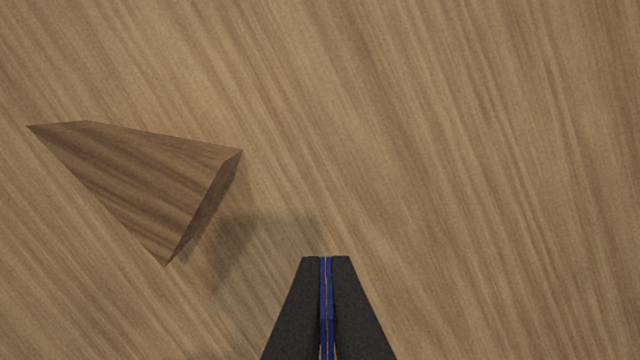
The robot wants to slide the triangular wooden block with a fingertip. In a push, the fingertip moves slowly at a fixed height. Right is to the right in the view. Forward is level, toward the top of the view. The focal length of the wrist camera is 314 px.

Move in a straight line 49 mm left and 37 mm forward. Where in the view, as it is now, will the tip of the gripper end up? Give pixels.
[154, 162]

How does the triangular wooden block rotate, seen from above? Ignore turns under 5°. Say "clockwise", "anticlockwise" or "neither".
anticlockwise

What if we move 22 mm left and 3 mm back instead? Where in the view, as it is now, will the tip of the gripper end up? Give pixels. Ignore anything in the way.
[257, 287]

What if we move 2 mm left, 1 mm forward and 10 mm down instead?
[321, 260]

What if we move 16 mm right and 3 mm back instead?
[376, 289]

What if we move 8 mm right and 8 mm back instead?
[350, 302]
